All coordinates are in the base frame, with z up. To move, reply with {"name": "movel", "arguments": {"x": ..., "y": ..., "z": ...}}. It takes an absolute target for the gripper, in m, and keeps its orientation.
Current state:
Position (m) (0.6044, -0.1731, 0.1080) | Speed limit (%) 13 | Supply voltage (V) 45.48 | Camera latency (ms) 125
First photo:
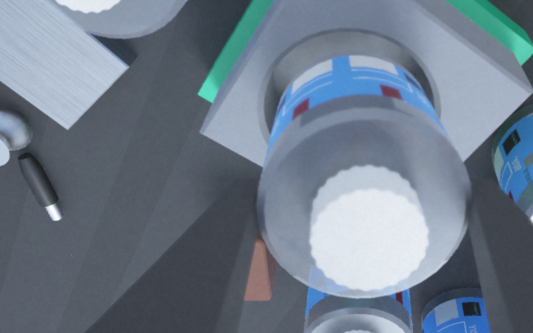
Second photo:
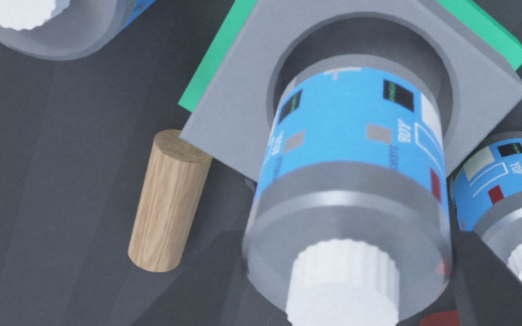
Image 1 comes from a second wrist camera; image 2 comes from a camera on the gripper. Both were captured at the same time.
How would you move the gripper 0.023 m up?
{"name": "movel", "arguments": {"x": 0.6044, "y": -0.1731, "z": 0.1310}}
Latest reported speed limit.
13%
